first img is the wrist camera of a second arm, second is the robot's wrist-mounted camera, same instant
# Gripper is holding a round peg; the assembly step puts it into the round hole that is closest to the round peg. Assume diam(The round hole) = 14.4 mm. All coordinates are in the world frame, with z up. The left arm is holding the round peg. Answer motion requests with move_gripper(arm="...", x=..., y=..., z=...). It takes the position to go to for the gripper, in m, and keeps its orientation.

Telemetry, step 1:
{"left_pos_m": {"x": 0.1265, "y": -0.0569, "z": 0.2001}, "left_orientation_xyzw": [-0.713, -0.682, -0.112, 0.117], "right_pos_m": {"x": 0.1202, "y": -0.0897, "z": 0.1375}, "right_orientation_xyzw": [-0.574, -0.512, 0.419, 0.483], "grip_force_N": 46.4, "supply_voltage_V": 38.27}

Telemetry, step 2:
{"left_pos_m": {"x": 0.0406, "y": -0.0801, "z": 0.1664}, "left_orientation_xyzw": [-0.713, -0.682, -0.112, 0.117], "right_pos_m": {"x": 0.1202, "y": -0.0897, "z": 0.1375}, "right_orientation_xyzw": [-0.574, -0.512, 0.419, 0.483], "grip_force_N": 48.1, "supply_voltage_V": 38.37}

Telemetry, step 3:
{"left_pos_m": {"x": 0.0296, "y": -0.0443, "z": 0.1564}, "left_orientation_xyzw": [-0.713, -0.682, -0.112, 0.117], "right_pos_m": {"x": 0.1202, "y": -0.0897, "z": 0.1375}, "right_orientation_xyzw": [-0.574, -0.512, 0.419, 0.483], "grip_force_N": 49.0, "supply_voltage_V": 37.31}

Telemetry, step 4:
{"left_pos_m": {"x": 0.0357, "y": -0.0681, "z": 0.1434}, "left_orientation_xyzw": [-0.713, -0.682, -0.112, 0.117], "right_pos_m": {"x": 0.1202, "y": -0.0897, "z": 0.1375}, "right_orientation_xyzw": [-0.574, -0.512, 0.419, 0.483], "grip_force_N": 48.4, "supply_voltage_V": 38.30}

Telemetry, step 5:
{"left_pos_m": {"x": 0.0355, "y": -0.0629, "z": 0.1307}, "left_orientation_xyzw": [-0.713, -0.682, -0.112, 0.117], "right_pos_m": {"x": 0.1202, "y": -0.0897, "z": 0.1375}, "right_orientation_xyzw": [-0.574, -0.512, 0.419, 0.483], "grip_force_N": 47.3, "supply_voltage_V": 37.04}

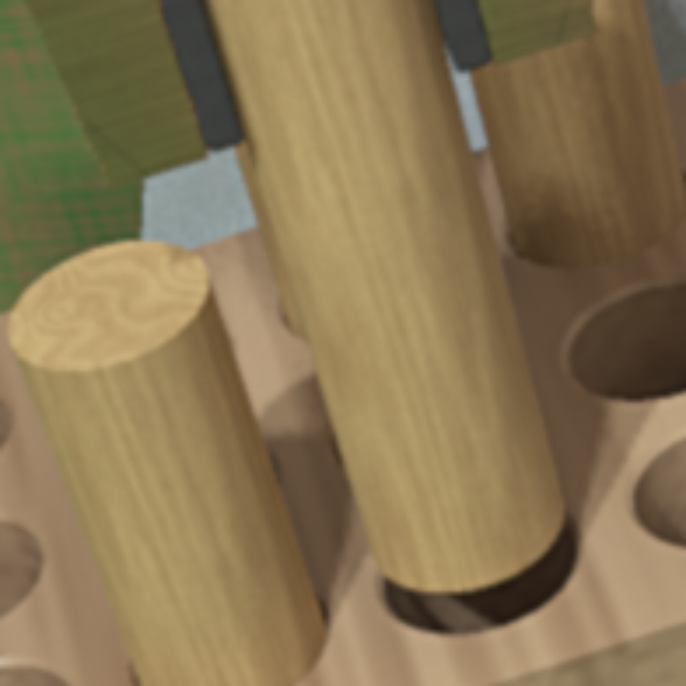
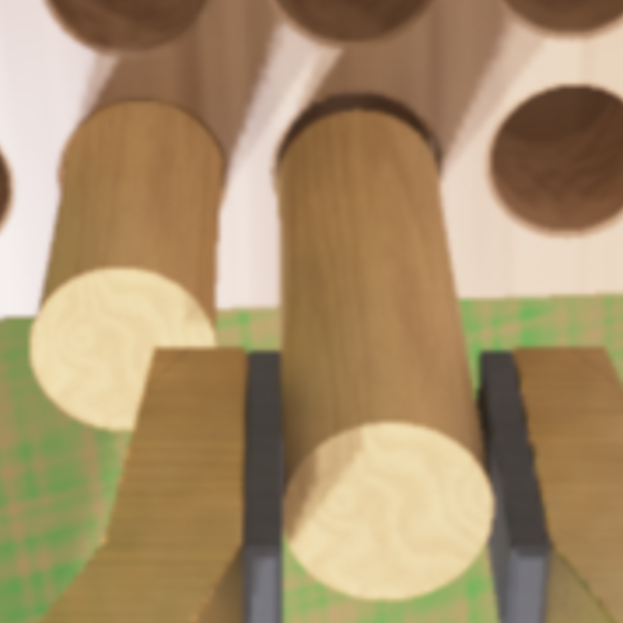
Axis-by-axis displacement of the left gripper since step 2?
{"x": -0.0051, "y": 0.0172, "z": -0.0357}

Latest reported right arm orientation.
[-0.574, -0.512, 0.419, 0.483]
